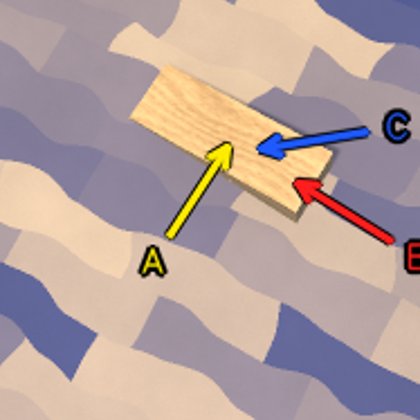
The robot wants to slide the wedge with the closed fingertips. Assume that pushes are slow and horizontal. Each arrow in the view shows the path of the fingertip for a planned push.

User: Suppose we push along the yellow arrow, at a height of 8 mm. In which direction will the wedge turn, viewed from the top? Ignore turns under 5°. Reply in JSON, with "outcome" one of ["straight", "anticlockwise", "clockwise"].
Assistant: {"outcome": "clockwise"}

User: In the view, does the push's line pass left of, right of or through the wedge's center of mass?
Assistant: Left of it

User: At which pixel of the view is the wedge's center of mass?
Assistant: [252, 152]

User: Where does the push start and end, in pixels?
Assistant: From [170, 235] to [227, 146]
